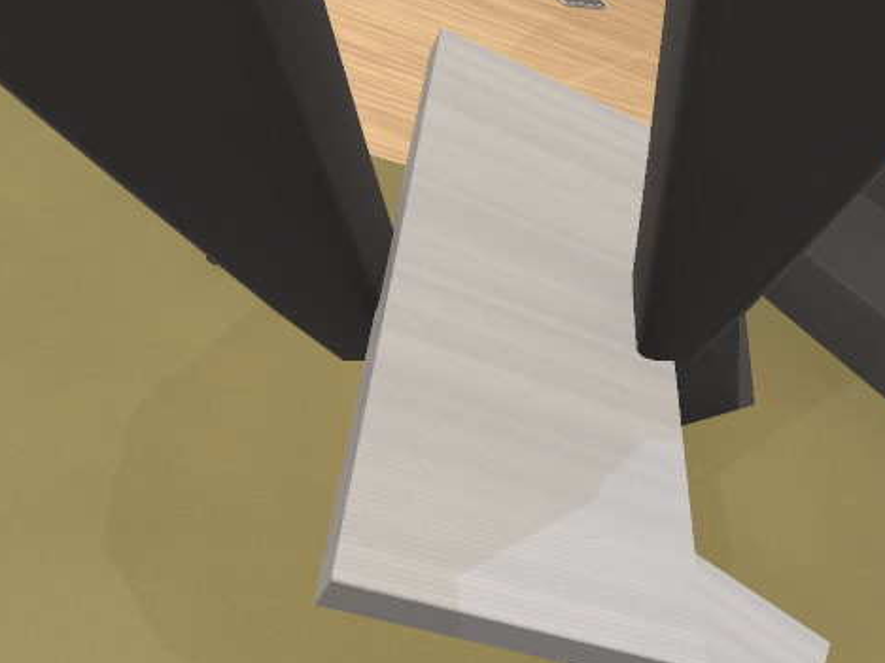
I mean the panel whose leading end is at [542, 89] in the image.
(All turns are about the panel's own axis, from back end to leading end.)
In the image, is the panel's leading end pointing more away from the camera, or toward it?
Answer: Away
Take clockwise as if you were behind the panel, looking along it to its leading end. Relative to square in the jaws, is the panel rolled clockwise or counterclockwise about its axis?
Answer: Clockwise
